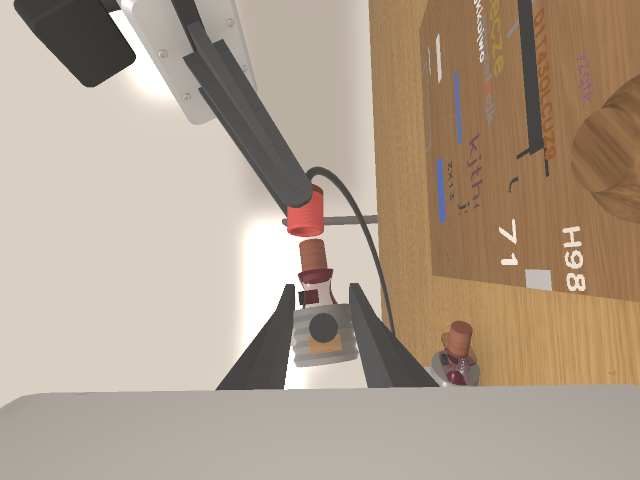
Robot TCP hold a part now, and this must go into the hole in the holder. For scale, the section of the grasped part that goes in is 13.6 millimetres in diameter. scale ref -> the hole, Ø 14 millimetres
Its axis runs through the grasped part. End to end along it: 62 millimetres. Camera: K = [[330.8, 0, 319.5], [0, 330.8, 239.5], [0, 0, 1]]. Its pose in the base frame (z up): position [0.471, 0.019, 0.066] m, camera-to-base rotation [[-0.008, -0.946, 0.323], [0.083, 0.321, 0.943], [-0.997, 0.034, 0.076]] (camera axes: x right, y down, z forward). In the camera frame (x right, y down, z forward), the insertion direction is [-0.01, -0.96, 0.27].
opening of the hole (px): (305, 232)
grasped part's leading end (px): (311, 242)
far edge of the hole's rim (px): (305, 235)
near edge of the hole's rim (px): (305, 227)
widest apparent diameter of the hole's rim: 27 px
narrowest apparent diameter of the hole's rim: 8 px
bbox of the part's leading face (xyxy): [299, 238, 323, 246]
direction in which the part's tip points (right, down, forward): [-0.13, -0.95, 0.30]
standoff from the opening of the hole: 3.6 mm
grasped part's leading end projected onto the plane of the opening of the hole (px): (311, 236)
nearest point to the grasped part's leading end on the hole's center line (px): (305, 238)
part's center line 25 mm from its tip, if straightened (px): (311, 288)

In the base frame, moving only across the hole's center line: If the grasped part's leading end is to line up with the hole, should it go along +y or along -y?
-y

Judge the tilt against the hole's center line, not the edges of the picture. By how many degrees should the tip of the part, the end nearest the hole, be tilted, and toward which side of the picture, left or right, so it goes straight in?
7° to the right

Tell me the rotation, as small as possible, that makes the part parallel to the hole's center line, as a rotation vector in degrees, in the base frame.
[0, 7, -1]

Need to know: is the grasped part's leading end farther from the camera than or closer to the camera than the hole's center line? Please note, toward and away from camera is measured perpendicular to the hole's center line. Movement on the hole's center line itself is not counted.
farther

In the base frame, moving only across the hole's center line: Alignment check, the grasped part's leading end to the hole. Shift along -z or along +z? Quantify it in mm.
2.2 mm +z

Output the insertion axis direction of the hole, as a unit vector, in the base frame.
[1.00, -0.05, 0.00]
